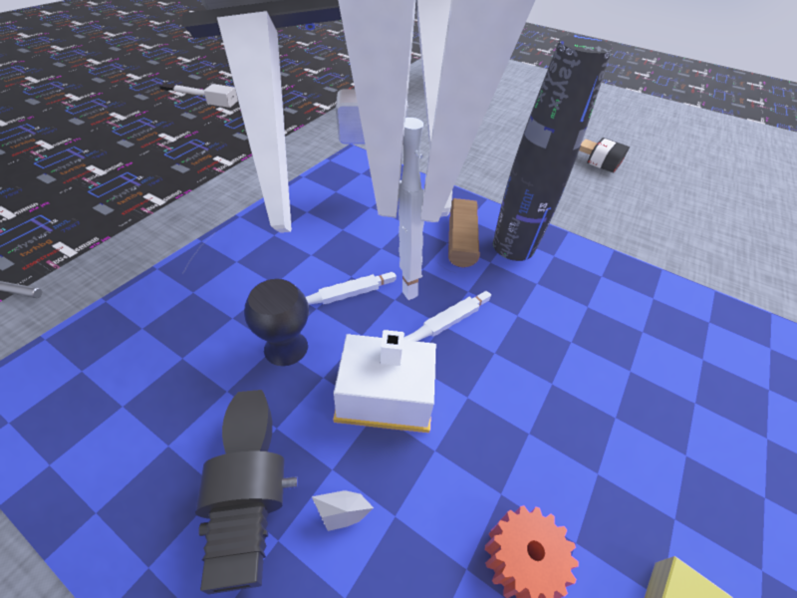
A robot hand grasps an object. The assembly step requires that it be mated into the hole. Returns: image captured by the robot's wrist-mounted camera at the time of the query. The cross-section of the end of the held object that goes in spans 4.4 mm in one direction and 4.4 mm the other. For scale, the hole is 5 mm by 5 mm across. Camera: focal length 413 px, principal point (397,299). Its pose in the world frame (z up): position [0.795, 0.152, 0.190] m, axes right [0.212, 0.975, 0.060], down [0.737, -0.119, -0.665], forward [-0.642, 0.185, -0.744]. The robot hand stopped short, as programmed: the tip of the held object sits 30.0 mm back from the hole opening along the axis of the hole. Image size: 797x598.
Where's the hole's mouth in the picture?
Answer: (392,339)
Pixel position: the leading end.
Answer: (410,296)
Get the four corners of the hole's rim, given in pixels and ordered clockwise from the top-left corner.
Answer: (387,334), (398,335), (397,344), (386,343)
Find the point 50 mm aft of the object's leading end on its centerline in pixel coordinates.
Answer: (411,183)
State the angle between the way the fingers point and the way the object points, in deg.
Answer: 8°
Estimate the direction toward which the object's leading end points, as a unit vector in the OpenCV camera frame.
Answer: [0.01, 0.69, 0.73]
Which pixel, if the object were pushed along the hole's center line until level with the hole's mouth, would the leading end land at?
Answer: (404,341)
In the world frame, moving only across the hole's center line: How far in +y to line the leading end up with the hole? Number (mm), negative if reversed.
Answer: -5.1
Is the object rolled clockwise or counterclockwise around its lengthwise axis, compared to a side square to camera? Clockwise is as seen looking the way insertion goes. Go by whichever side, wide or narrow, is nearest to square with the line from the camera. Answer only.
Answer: Counterclockwise
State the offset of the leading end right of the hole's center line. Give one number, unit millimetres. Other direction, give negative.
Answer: 5.4
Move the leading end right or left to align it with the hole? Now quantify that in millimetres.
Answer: Left, 5.4 mm
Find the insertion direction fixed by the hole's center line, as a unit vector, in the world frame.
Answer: [0.00, 0.00, -1.00]
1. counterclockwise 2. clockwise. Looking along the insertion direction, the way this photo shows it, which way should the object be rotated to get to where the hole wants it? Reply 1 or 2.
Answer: 2
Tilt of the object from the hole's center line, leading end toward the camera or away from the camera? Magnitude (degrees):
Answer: Toward, 1°
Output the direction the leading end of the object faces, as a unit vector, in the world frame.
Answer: [0.04, 0.07, -1.00]
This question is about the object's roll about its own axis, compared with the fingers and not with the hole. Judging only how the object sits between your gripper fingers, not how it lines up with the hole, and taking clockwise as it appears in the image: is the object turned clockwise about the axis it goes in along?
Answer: No
